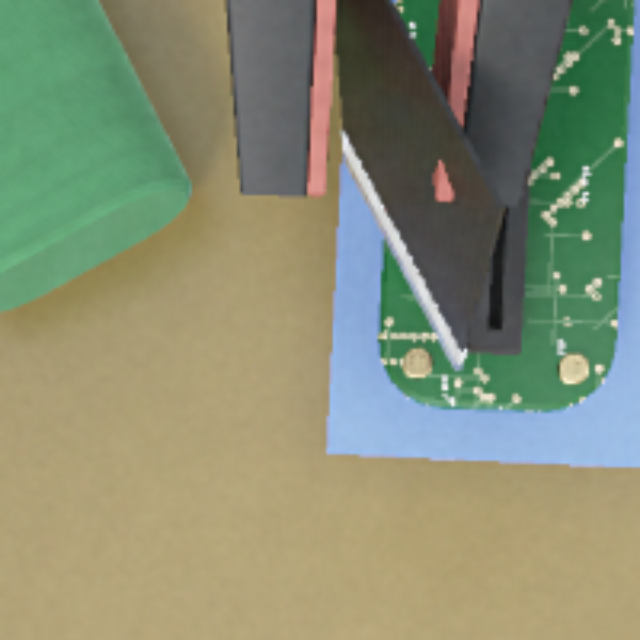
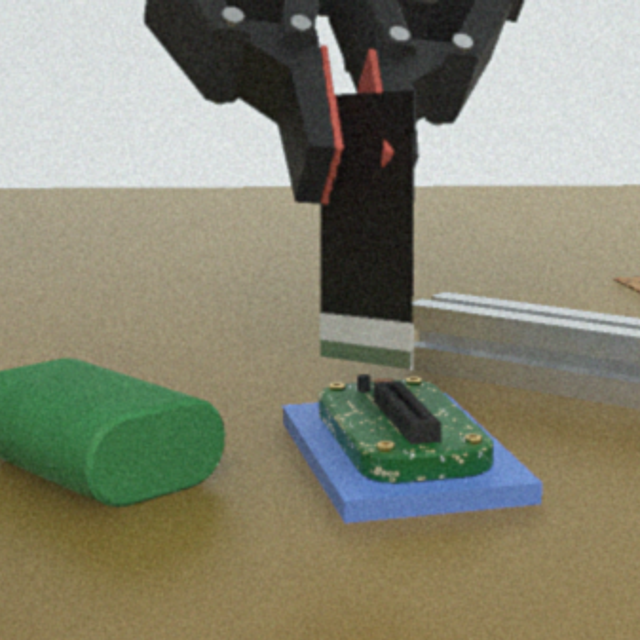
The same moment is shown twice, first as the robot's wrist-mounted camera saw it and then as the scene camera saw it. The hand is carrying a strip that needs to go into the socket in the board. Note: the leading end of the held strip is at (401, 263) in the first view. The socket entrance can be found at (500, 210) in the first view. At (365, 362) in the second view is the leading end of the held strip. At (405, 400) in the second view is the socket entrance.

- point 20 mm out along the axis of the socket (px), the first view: (507, 172)
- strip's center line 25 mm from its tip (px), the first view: (405, 193)
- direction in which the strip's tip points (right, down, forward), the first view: [0.09, 0.10, 0.99]
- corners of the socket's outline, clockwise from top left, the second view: (386, 384), (392, 383), (426, 418), (419, 418)
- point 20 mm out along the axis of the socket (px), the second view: (405, 316)
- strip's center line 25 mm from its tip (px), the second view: (365, 249)
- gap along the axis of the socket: 12.2 mm
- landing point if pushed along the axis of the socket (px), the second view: (365, 415)
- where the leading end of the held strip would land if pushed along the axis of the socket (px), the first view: (405, 280)
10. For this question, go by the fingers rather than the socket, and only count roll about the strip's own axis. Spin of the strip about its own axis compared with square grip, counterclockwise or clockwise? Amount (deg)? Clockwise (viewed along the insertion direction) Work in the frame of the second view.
29.5° counterclockwise
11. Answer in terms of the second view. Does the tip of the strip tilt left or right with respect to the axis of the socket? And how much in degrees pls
0.8° left
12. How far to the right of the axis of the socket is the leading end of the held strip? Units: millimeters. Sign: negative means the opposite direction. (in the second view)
-9.1
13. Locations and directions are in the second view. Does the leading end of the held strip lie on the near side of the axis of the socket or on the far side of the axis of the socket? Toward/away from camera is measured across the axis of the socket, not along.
near side
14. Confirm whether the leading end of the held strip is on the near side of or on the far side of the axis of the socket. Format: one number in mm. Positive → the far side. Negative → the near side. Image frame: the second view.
-11.8
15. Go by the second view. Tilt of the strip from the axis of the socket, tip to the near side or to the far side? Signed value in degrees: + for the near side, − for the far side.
6.9
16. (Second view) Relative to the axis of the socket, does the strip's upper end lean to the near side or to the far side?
far side
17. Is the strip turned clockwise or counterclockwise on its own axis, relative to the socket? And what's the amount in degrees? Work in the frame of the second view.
30.1° counterclockwise
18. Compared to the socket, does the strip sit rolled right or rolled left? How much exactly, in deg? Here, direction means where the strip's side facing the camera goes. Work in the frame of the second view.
30.1° right
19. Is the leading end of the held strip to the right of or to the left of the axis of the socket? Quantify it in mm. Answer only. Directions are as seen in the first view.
12.2 mm left
